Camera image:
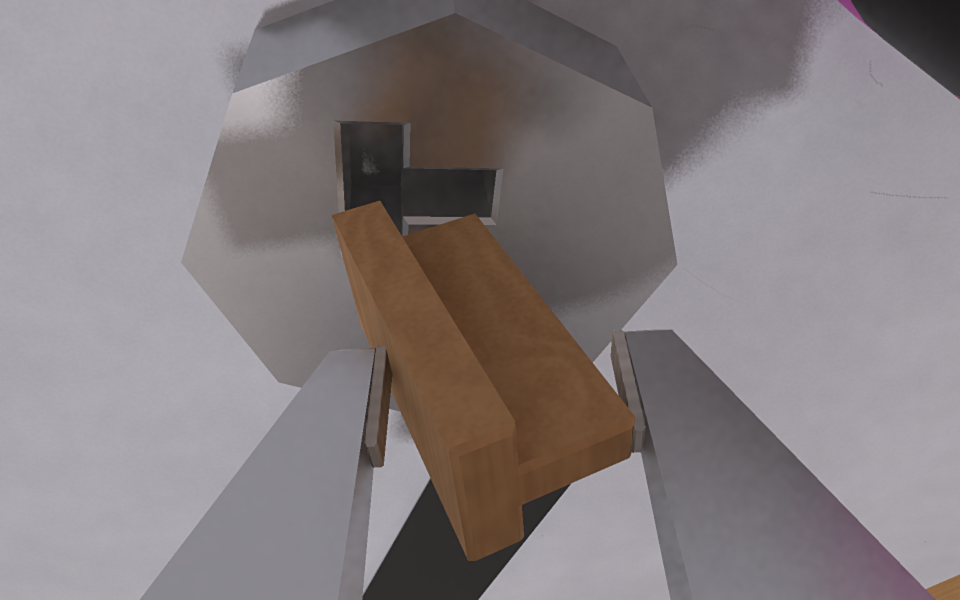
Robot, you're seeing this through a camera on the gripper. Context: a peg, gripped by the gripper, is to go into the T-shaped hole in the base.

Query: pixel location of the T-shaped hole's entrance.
x=419, y=196
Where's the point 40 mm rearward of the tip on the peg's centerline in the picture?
x=515, y=418
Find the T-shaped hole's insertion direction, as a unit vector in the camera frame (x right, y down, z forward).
[-0.10, -0.67, 0.73]
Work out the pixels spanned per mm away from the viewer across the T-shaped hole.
5.0
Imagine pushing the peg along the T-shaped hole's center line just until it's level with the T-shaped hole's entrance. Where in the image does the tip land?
x=411, y=229
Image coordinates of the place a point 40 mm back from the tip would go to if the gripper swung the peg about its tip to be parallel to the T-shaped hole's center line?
x=420, y=447
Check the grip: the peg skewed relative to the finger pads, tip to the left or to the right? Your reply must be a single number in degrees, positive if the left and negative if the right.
+23
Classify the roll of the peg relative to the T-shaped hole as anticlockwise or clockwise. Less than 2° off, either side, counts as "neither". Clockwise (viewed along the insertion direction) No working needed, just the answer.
anticlockwise
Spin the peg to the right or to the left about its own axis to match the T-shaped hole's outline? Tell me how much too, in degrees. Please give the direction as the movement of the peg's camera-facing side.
right, 9°
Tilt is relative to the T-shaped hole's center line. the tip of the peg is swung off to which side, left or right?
left
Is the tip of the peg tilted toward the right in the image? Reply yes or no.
no
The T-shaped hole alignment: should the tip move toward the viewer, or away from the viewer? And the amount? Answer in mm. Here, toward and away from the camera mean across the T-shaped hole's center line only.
toward, 6.8 mm
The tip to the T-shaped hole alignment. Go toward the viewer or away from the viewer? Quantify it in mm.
toward, 6.8 mm
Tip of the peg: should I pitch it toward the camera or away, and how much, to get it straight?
Toward, 3°
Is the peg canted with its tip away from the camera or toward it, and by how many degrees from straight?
Tip away from the camera, 3°
